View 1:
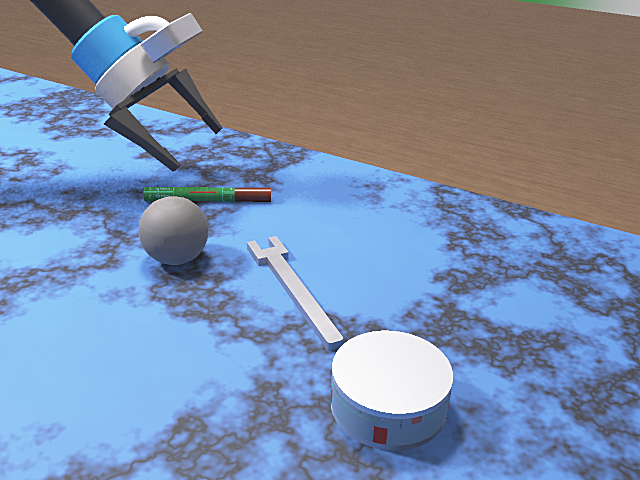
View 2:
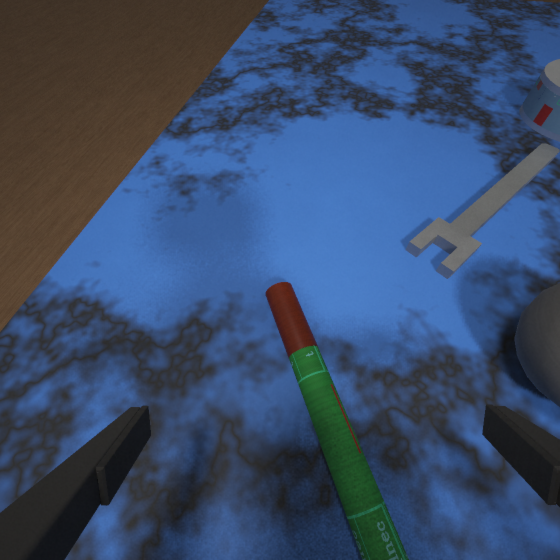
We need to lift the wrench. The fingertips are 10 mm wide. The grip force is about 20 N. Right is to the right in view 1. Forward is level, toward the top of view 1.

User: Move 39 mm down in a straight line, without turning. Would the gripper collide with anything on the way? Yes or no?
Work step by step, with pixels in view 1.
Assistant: Path of the gripper's tip: (199, 148) to (202, 180)
Height above the table: 57 mm to 19 mm
Nothing is in the way.
Answer: No
